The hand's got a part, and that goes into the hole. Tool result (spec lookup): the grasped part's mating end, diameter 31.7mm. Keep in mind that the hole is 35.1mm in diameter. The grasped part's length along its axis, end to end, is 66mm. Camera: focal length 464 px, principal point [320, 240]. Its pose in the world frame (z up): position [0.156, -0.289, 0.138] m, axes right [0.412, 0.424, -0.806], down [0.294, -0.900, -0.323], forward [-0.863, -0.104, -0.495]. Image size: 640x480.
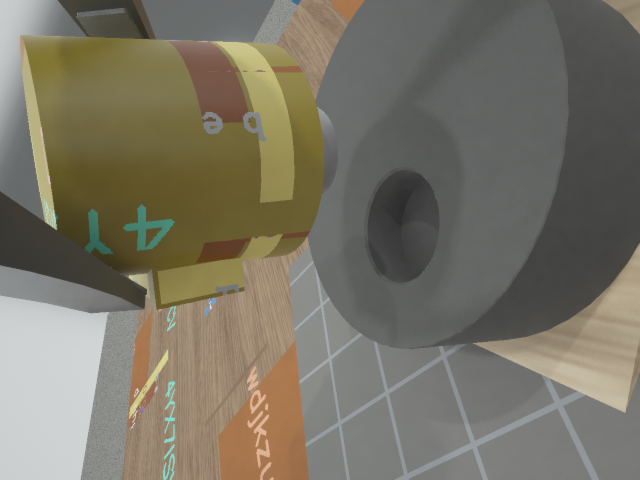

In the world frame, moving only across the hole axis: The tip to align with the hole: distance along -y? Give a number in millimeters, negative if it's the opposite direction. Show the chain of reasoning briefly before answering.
Move toward the bottom of the picture ≈ 18.8 mm, along [0.15, -0.95, -0.29]
Move to the far side ≈ -2.5 mm, along [-0.99, -0.16, 0.00]
y: 18.8 × -0.95 + -2.5 × -0.16 = -17.5 mm
Answer: 17.5
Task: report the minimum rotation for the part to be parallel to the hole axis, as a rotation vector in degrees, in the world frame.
[-9, -6, -1]
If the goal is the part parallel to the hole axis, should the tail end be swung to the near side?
No
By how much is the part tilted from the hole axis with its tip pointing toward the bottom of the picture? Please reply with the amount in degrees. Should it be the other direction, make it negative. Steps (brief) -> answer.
Tip at [312, 152]
50 mm back along its center line: [122, 161]
If it were straight, that would be at [118, 123]
The difference has a component of 38.6 px toward the bottom of the picture
At about 4.52 px/mm, that's 38.6 / 4.52 = 8.5 mm
Its tail end leans asin(8.5 / 50) = 10° that way, so its tip points toward the top of the picture
Answer: -10
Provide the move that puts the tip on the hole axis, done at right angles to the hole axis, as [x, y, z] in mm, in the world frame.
[5.3, -17.4, -5.4]
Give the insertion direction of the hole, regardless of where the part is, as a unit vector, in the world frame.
[-0.04, 0.29, -0.96]
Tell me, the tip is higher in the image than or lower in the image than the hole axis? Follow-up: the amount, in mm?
Higher, 18.8 mm
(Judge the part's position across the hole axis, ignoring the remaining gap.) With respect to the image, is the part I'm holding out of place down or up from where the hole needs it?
up
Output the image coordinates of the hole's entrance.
[397, 226]
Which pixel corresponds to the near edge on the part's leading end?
[338, 151]
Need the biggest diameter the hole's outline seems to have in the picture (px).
113 px
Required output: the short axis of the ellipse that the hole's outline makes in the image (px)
71 px
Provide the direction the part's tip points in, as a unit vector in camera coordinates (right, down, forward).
[0.84, -0.14, 0.53]
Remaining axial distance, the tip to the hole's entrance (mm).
30.7 mm
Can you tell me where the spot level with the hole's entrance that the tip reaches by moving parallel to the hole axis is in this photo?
[400, 165]
